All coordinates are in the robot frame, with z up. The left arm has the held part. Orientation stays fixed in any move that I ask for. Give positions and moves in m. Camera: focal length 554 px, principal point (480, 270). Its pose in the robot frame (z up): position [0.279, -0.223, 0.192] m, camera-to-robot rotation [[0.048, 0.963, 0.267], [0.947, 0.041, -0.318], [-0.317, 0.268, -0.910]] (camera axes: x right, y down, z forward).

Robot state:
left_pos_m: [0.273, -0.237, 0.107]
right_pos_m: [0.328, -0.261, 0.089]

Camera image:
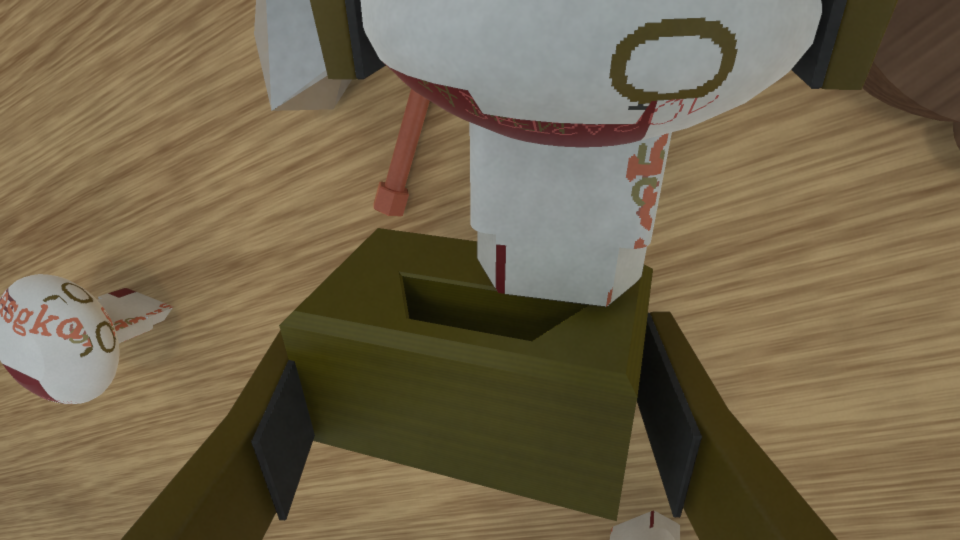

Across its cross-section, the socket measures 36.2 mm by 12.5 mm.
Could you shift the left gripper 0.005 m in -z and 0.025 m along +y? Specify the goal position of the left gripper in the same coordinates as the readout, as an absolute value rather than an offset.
[0.273, -0.212, 0.102]

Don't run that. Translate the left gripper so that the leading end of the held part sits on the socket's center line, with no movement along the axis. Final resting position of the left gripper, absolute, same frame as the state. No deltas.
[0.274, -0.249, 0.114]
